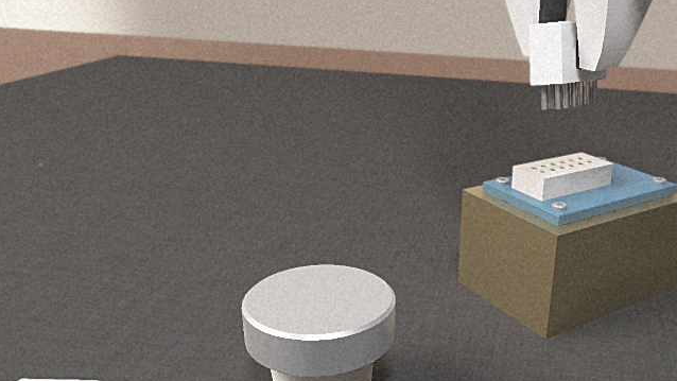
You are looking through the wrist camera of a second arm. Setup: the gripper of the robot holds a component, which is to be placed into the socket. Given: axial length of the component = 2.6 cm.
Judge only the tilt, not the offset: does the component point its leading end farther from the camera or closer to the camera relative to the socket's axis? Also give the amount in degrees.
8° closer
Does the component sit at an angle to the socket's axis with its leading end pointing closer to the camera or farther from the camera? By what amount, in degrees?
8° closer
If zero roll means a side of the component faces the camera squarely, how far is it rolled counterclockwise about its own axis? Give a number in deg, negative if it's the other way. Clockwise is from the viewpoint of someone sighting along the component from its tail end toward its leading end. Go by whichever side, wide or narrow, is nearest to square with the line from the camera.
-28
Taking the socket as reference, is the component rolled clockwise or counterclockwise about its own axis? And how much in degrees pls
17° counterclockwise
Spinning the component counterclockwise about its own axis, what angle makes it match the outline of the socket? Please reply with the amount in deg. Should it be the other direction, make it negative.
-17
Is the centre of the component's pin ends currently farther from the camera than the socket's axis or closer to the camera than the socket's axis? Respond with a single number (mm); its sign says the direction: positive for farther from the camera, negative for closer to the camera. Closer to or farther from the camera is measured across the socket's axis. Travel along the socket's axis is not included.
-30.2
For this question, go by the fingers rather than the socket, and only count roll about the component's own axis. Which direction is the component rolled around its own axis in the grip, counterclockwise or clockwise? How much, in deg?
17° counterclockwise
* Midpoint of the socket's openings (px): [564, 164]
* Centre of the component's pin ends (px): [570, 105]
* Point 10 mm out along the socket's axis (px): [566, 139]
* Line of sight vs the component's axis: 86°
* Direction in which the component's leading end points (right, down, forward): [0.06, 0.97, 0.25]
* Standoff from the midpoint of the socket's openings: 29.7 mm
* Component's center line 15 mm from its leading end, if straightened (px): [575, 59]
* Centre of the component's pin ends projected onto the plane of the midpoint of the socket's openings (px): [561, 190]
